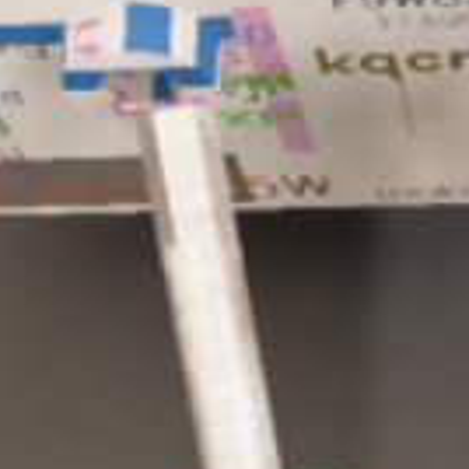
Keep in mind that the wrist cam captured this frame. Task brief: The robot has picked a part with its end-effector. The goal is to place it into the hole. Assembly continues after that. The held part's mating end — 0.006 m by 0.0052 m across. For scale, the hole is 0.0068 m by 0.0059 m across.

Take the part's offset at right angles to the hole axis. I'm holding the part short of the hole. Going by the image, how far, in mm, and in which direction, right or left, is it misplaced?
3 mm, right

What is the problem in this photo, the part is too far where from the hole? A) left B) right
B

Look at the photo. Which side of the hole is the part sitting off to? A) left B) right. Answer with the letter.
B

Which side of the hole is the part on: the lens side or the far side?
the lens side

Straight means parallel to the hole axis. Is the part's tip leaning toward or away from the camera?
It's leaning toward the camera.

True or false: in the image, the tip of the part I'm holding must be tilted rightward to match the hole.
True

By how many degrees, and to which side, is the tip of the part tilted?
14° to the left
